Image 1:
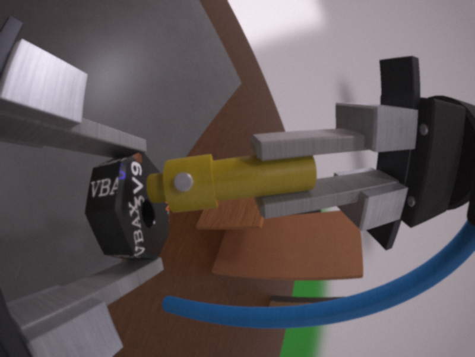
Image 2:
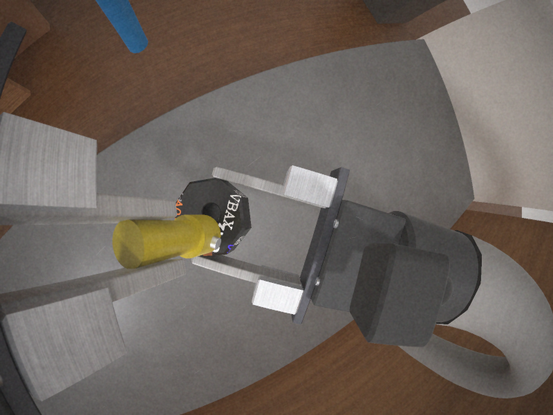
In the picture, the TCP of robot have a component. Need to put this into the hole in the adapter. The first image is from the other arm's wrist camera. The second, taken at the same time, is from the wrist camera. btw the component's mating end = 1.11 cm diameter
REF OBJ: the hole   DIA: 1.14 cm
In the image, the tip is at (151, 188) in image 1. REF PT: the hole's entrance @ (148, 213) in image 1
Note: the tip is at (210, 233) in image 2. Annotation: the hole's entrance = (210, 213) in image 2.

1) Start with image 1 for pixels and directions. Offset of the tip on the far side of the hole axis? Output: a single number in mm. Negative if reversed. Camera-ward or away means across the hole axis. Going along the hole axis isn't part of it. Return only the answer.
-4.8
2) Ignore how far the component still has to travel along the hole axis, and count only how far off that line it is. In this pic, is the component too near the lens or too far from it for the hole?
Too near
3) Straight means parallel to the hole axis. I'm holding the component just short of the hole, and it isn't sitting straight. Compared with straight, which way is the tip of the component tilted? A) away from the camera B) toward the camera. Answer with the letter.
B
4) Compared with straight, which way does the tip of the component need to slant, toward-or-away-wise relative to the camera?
Away from the camera
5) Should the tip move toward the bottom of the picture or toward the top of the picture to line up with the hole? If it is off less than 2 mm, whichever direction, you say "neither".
down
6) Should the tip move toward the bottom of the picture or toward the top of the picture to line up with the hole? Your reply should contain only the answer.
down
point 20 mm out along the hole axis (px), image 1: (194, 208)
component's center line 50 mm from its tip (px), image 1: (282, 172)
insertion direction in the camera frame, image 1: [-0.99, 0.15, 0.03]
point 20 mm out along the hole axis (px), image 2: (194, 214)
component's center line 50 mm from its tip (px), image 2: (147, 241)
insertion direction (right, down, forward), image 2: [0.14, -0.01, 0.99]
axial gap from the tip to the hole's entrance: 5.3 mm
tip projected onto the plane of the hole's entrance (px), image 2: (214, 232)
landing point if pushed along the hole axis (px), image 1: (140, 190)
